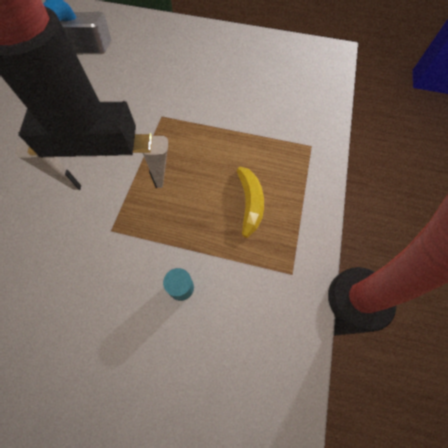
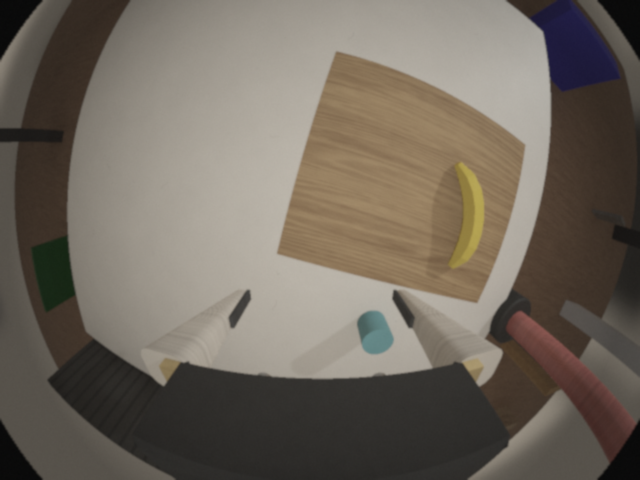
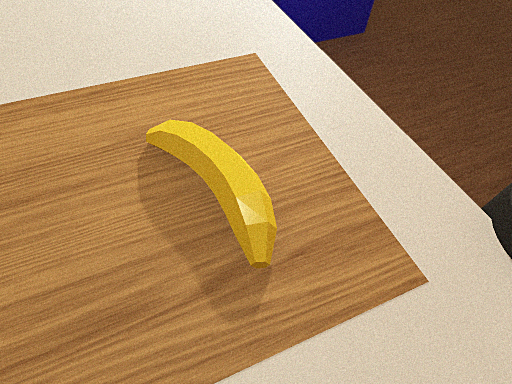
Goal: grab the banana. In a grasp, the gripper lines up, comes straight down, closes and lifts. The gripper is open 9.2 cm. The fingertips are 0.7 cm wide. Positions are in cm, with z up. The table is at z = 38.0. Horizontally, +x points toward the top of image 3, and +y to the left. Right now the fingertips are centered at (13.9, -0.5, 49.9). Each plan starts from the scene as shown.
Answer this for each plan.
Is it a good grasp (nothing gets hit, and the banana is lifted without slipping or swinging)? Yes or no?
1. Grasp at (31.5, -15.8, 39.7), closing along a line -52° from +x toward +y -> No
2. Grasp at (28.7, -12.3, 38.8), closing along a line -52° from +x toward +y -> Yes
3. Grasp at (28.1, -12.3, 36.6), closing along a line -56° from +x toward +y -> No
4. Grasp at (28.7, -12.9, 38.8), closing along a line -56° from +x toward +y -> Yes
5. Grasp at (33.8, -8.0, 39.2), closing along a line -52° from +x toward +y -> No
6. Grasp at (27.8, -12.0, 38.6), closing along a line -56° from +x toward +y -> Yes
